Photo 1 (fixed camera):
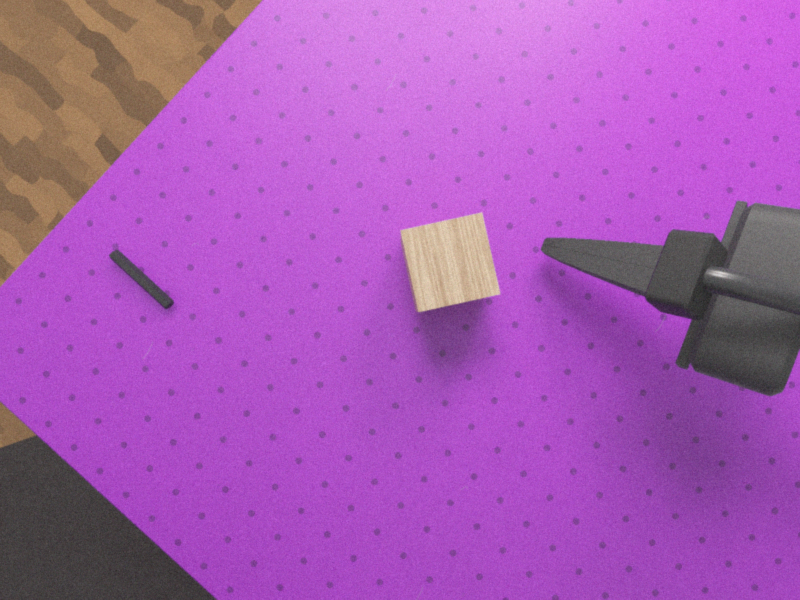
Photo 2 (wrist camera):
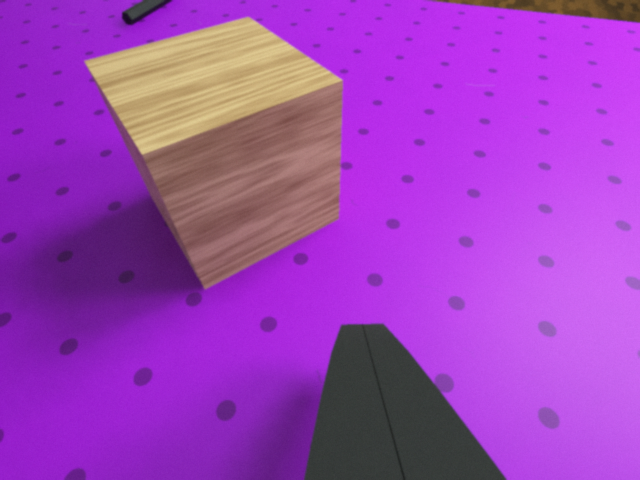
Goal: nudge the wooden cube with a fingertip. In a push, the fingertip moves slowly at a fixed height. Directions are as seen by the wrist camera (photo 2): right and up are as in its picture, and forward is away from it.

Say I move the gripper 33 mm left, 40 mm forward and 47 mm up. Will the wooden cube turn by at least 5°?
Yes.

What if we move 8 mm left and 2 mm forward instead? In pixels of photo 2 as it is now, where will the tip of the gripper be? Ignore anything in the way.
(330, 333)
